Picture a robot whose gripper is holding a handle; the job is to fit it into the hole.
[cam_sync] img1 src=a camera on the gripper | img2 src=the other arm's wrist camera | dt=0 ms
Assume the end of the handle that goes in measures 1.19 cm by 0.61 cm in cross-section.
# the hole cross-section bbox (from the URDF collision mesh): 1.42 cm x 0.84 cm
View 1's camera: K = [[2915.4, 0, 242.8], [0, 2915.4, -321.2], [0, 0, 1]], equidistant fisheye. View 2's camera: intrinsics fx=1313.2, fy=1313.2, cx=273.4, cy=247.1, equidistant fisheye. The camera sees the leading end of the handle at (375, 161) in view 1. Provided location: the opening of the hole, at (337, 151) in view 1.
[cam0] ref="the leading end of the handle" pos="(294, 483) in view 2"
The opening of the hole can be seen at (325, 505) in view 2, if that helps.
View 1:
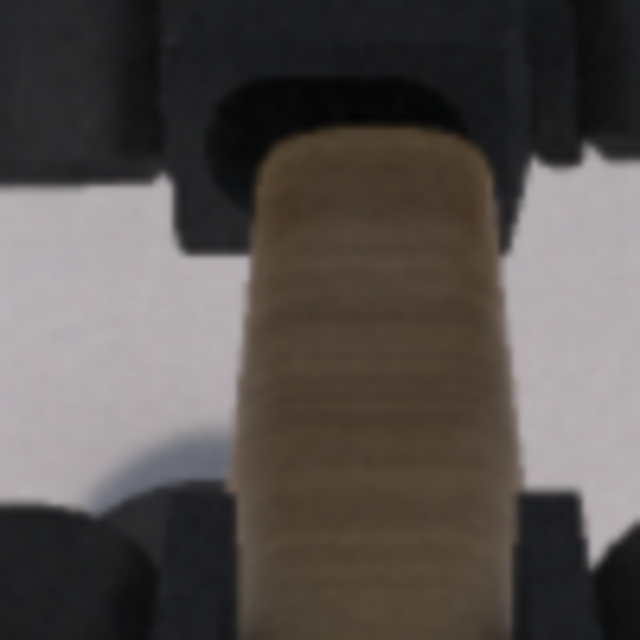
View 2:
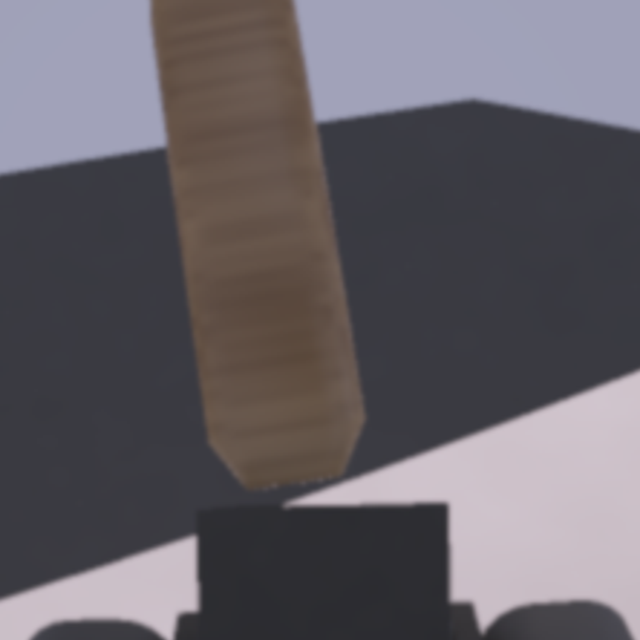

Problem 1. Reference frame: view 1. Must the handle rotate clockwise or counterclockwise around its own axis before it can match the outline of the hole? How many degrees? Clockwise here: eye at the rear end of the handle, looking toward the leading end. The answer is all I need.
2° counterclockwise

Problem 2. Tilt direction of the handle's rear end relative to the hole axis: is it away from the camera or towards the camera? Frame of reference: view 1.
Towards

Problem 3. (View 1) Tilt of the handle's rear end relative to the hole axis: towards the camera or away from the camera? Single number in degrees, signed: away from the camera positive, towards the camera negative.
-3

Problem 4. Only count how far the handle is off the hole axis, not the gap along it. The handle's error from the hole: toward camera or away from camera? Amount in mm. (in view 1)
Toward camera, 1.0 mm.
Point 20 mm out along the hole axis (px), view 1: (273, 302)
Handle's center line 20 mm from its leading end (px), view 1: (375, 316)
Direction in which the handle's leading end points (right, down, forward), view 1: [0.04, -0.19, 0.98]
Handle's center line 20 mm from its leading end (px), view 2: (255, 225)
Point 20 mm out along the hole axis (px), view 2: (319, 243)
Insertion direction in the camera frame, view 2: [0.02, 0.98, -0.18]
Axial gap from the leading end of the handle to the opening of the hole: 1.7 mm
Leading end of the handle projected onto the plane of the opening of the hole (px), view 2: (295, 506)
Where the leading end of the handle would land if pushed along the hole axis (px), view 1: (379, 149)

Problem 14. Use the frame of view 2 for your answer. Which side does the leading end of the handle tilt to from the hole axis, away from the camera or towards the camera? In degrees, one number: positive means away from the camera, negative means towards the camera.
0

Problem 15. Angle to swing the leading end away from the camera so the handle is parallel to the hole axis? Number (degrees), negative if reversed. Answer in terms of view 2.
0

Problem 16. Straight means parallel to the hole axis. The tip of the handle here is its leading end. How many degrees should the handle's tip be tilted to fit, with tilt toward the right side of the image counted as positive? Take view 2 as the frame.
-8°

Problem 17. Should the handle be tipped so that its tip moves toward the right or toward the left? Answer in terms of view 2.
Its tip should move toward the left.
